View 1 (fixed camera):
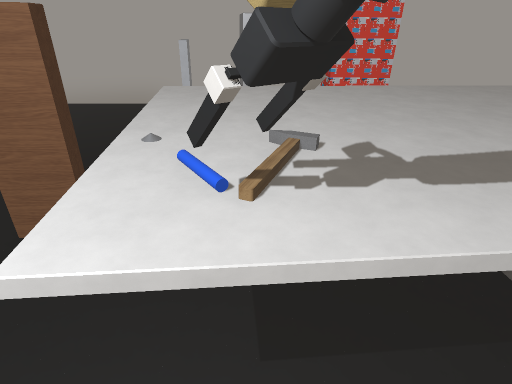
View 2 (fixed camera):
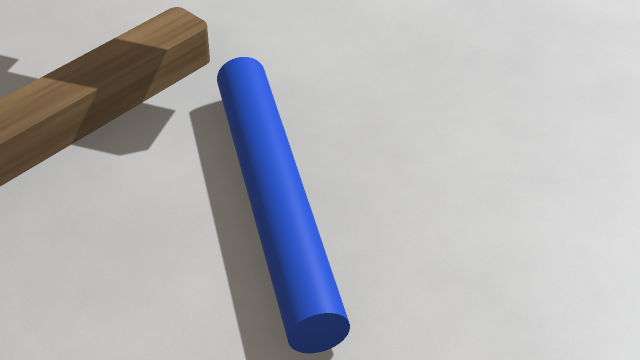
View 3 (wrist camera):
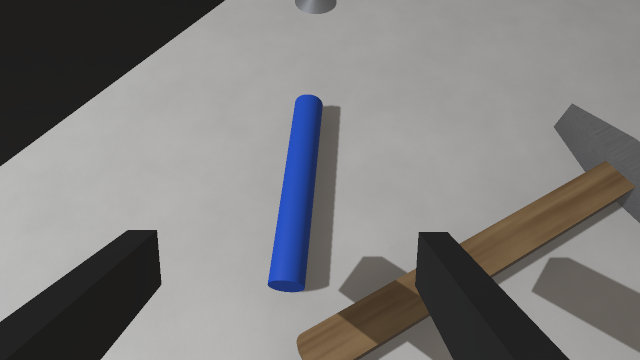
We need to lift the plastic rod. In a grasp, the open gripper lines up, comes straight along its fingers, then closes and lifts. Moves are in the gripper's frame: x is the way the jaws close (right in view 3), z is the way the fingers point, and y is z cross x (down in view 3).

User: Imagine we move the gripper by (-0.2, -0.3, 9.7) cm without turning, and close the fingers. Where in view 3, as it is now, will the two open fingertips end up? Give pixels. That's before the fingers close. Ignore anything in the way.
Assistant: (216, 189) and (374, 190)

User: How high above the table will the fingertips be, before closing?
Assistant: 2.8 cm

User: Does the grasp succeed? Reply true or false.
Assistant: false

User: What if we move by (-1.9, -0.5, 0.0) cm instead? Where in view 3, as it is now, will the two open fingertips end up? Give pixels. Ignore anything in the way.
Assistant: (109, 245) and (367, 246)

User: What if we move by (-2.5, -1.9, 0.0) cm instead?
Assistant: (90, 208) and (353, 210)
